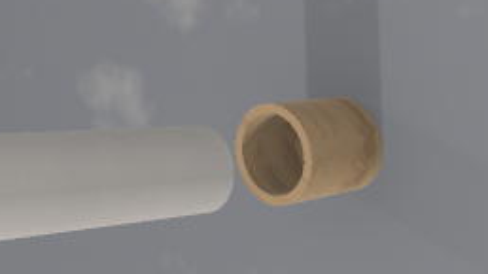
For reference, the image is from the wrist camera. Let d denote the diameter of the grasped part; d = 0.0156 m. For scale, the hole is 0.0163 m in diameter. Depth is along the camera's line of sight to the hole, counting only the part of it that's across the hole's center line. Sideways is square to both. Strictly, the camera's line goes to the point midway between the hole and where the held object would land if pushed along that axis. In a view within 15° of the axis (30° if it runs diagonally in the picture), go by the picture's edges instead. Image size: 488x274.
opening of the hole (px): (272, 153)
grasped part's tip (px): (202, 168)
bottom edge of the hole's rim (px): (280, 195)
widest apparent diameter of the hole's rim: 84 px
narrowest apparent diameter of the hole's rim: 60 px
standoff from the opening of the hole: 21.4 mm
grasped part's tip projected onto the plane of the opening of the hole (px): (271, 157)
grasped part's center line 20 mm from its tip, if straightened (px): (128, 180)
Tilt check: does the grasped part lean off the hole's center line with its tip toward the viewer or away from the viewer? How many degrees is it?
1 degree away
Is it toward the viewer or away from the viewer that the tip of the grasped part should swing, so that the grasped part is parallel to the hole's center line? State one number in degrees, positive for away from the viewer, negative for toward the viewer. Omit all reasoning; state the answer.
-1
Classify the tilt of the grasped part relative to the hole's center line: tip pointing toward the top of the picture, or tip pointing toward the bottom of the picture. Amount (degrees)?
3 degrees down
